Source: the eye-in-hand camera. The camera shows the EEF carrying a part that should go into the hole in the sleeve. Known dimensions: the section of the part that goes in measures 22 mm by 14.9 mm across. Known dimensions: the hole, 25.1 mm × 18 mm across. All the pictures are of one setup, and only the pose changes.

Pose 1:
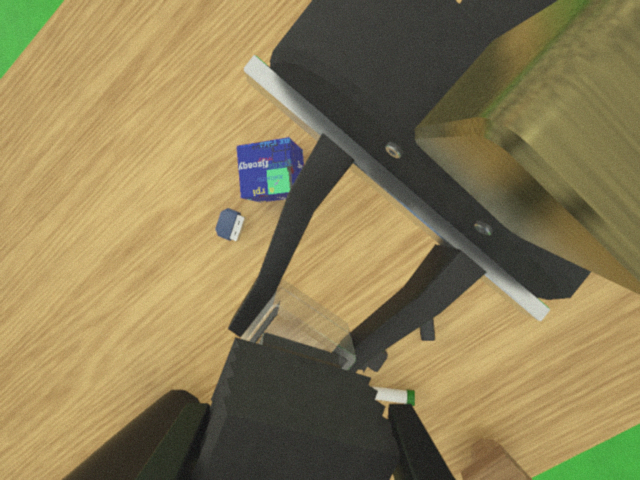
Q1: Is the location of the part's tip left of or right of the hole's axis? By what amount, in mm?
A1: Left, 1.1 mm
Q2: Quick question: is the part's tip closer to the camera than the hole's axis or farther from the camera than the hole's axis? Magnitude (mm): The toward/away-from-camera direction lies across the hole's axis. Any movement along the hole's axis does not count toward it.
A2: Closer, 1.9 mm
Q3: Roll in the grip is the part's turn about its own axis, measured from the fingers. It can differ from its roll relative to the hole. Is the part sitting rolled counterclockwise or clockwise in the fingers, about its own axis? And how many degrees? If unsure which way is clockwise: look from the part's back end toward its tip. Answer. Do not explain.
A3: Clockwise, 22°
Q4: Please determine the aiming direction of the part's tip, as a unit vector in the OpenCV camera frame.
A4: [-0.13, -0.22, 0.97]

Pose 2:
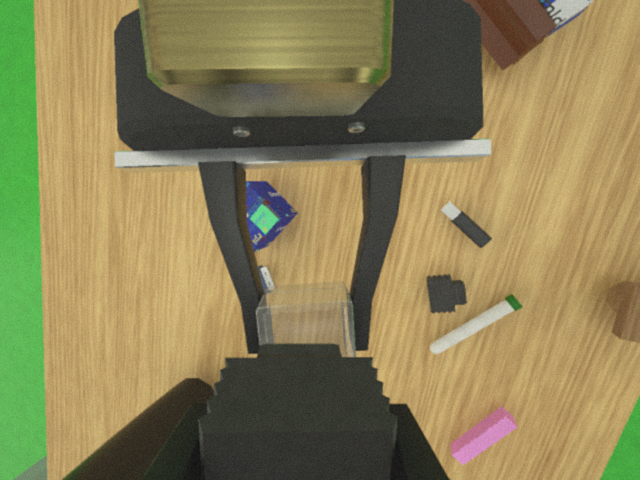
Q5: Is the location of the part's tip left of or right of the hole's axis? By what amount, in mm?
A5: Left, 1.8 mm
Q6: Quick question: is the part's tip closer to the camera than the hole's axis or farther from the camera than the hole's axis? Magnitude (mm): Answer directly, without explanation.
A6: Farther, 2.8 mm
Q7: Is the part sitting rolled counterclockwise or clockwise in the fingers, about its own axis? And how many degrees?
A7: Clockwise, 1°
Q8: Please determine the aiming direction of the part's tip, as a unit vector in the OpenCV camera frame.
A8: [-0.04, -0.18, 0.98]

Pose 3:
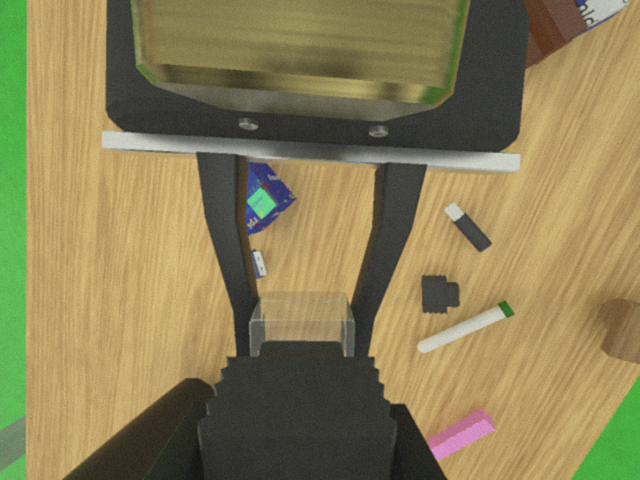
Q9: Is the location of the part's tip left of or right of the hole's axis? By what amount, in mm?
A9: 0.0 mm
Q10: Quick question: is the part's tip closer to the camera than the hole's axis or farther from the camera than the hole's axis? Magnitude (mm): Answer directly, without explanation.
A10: 0.0 mm
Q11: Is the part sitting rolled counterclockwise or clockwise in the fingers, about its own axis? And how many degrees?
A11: 0°
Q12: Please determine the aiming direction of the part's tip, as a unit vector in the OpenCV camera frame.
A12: [-0.01, -0.22, 0.97]

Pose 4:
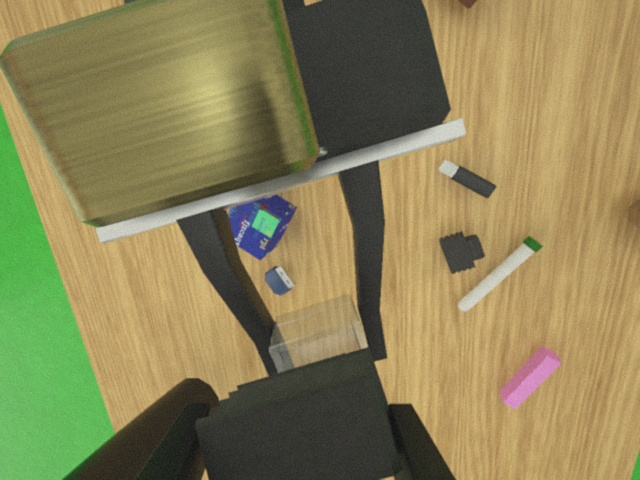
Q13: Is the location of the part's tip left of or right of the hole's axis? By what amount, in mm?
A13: Left, 2.3 mm
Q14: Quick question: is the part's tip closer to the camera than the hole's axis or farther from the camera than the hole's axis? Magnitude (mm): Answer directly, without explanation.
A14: Closer, 0.9 mm
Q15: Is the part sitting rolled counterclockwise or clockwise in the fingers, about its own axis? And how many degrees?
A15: Counterclockwise, 18°
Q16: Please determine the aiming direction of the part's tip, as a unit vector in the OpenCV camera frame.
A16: [0.16, 0.10, 0.98]

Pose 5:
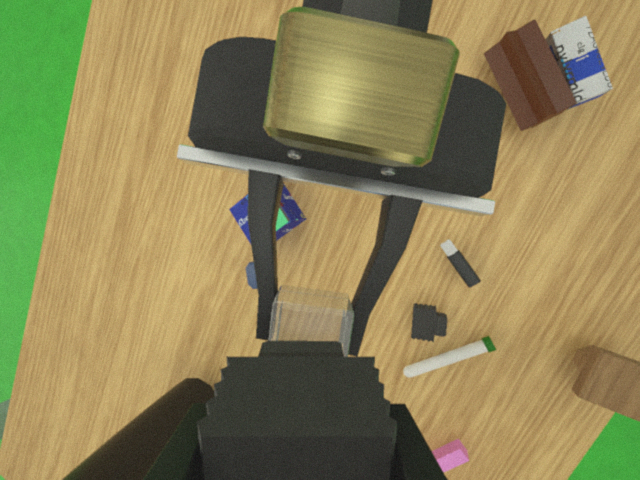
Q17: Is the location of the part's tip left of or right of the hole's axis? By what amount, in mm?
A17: Left, 2.0 mm
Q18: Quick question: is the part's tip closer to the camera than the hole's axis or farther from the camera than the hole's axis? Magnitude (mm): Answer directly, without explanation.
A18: Closer, 5.2 mm
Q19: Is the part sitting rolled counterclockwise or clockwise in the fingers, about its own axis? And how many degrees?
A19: 0°
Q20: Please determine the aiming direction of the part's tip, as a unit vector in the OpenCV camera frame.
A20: [-0.01, -0.22, 0.97]
